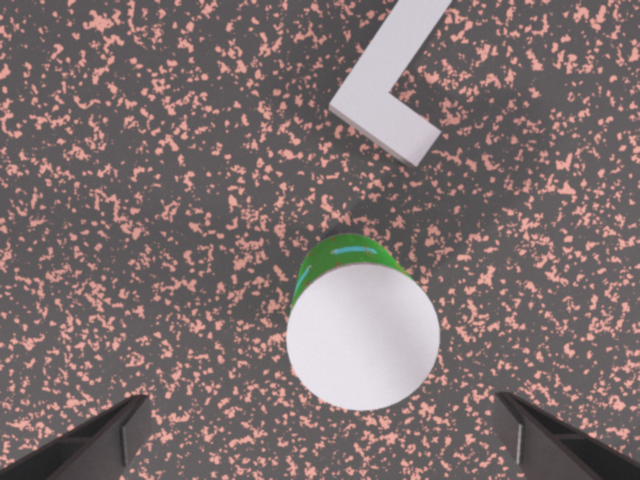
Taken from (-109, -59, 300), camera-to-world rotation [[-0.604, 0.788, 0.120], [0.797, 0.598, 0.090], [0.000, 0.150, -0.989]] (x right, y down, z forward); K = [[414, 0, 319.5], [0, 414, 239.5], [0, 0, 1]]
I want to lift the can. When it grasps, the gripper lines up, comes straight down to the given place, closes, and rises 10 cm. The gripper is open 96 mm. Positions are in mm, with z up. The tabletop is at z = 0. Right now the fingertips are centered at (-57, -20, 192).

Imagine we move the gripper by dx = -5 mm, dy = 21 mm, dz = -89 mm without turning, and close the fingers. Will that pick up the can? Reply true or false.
true

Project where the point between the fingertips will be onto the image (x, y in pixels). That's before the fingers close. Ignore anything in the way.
(360, 327)

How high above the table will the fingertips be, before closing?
103 mm

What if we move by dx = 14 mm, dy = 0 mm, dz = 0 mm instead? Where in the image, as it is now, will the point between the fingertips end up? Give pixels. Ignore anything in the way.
(292, 447)

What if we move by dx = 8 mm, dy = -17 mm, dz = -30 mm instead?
(268, 352)

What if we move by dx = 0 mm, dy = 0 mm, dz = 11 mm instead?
(322, 435)

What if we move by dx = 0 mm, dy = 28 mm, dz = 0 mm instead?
(399, 464)

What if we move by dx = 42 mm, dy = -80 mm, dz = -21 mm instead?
(46, 332)

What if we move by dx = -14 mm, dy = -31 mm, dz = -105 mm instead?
(290, 245)

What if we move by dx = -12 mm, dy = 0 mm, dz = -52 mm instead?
(339, 316)
